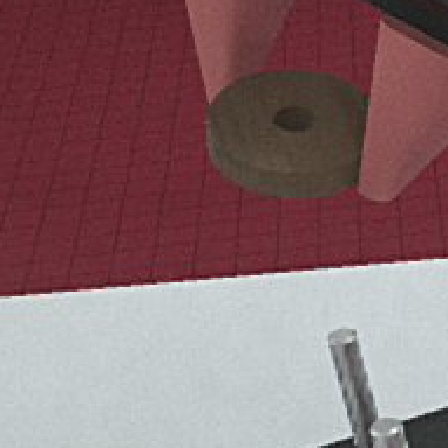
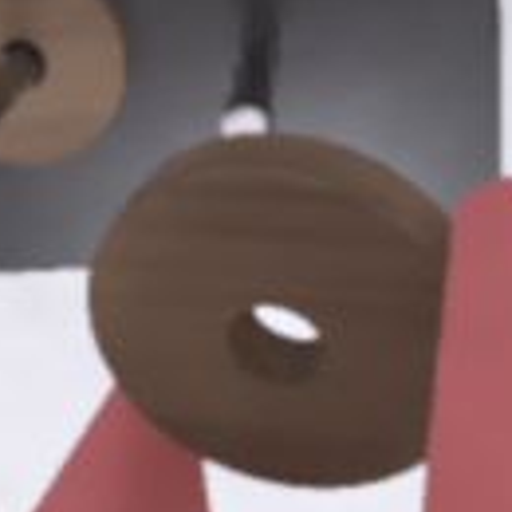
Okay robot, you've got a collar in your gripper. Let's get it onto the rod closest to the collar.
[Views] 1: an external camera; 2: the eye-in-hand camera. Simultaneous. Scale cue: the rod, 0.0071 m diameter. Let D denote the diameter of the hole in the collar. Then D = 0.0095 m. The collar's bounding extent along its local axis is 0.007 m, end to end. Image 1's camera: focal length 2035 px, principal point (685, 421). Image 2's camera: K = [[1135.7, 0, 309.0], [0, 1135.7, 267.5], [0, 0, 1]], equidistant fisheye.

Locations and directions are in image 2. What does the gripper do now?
Swing the collar's tail end 13 deg right and 13 deg to the near side, pivoting on its leading end. Move the collar 7 mm left. Then slide it straight on.
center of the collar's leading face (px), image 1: (295, 145)
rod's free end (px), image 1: (341, 334)
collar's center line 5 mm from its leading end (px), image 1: (295, 127)
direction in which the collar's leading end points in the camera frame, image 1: [-0.13, 0.70, 0.70]
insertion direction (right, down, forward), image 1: [0.13, 0.82, 0.56]
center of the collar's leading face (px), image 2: (295, 300)
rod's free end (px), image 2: (245, 134)
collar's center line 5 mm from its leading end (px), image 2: (281, 332)
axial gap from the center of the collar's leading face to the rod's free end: 46 mm
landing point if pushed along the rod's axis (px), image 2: (299, 143)
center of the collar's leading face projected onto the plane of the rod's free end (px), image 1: (341, 318)
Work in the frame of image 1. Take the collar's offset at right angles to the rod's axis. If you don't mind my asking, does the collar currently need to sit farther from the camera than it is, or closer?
closer
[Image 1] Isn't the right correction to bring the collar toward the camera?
Yes
